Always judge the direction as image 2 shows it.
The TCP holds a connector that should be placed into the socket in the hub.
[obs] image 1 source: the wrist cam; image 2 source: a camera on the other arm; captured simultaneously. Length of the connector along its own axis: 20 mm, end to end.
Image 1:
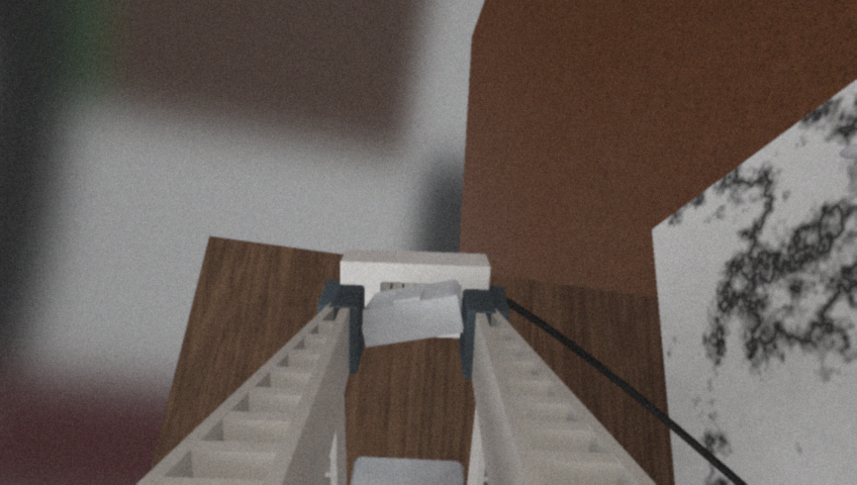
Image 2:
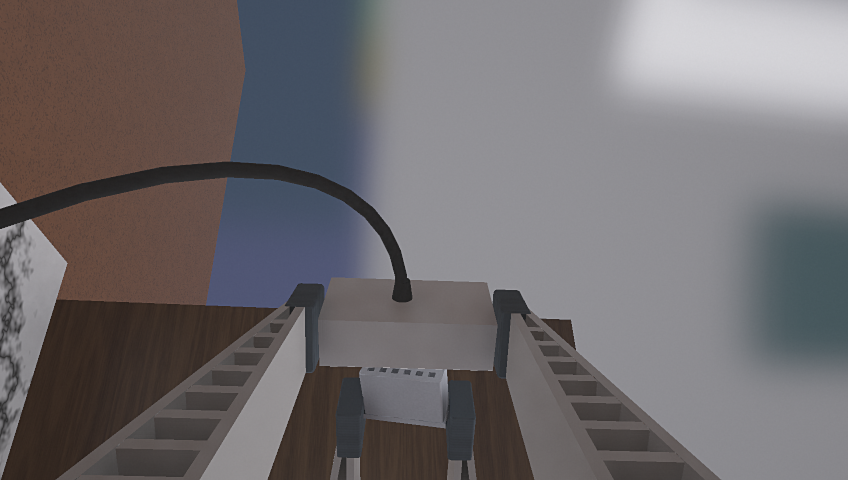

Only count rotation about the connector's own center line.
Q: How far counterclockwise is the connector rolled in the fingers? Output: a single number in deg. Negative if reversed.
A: -14
